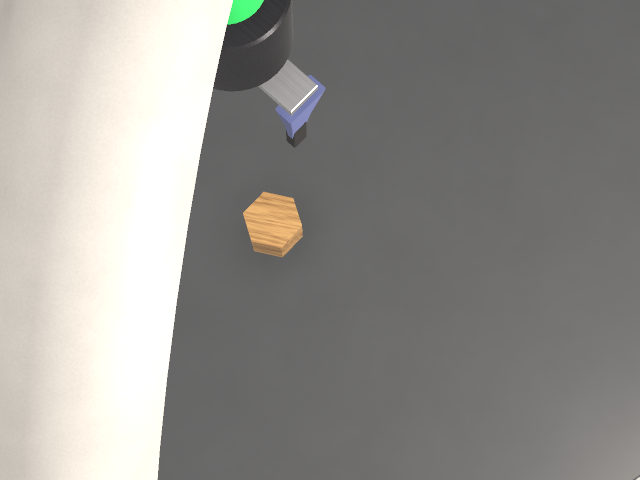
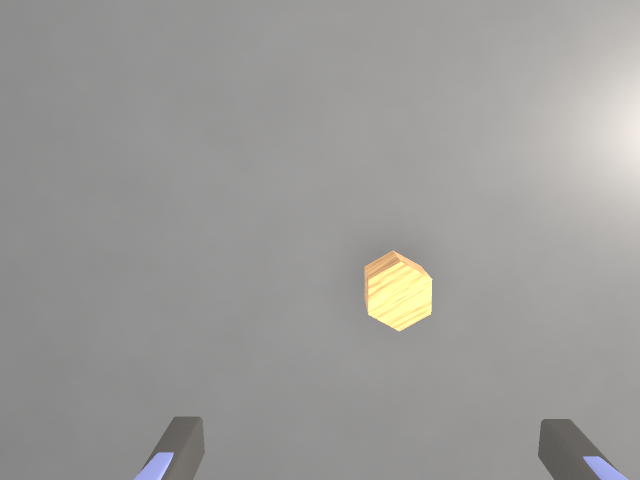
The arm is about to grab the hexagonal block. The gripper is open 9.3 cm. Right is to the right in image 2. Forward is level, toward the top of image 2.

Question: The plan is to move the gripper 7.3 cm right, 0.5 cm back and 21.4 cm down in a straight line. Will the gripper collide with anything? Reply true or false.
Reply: true
